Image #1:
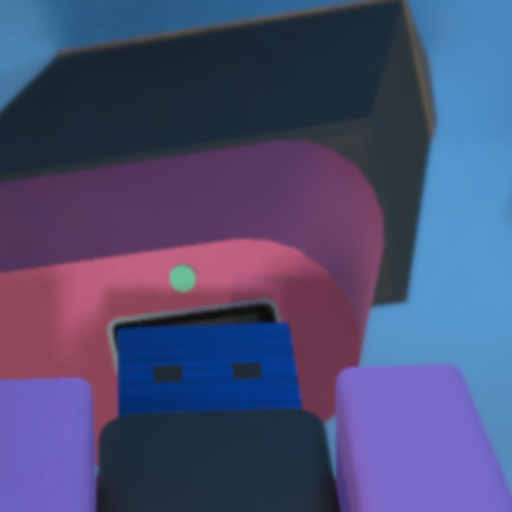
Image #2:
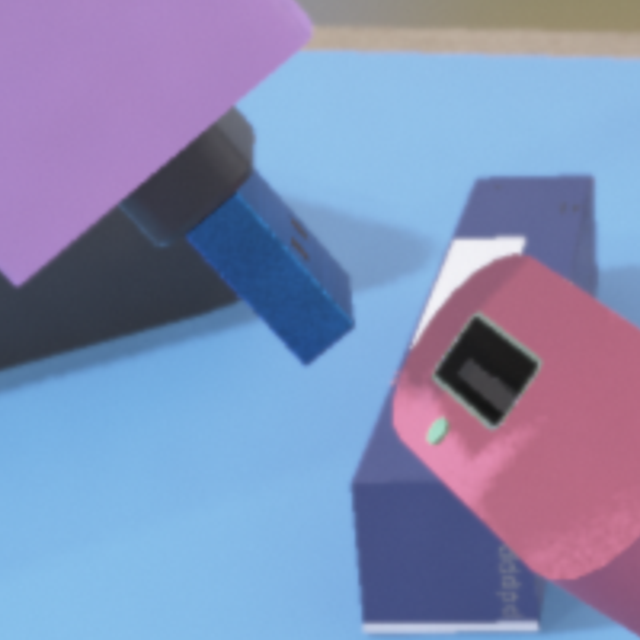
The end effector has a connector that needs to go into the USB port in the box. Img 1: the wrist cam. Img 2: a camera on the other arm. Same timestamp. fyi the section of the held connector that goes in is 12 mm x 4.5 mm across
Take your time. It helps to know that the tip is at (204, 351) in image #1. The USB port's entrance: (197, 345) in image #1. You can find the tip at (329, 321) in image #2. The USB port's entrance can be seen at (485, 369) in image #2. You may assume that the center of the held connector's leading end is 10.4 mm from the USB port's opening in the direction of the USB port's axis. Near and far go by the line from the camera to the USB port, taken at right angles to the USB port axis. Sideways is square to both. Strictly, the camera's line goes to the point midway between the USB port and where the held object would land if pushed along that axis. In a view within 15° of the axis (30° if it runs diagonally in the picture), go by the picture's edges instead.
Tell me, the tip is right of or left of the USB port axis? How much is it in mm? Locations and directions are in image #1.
Right, 0.6 mm
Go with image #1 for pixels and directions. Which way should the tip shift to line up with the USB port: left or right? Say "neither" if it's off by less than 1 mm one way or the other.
neither
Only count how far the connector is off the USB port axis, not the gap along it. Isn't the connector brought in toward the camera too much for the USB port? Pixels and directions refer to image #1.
Yes
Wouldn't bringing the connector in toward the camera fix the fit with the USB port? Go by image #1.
No
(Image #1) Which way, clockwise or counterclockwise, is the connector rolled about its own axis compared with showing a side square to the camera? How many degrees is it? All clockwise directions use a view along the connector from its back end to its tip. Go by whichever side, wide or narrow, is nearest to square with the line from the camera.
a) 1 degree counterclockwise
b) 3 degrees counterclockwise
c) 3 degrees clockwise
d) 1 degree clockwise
c
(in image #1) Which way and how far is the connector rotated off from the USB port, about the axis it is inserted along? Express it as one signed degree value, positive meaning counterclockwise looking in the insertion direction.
-11°
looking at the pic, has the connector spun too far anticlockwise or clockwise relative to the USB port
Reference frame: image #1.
clockwise
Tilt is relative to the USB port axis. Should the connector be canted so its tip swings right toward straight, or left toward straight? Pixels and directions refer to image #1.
Right
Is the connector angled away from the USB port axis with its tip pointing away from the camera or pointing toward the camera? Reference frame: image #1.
Toward
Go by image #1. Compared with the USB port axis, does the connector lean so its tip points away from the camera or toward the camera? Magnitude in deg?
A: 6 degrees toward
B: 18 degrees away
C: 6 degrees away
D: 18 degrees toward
A
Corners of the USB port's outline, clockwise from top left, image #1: (110, 323), (272, 301), (286, 368), (124, 389)
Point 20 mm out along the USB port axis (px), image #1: (146, 467)
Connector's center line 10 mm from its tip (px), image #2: (231, 211)
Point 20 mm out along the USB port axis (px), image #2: (257, 213)
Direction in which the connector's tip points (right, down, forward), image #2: [0.61, 0.70, 0.38]
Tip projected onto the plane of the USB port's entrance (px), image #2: (442, 397)
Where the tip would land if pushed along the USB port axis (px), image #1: (226, 296)
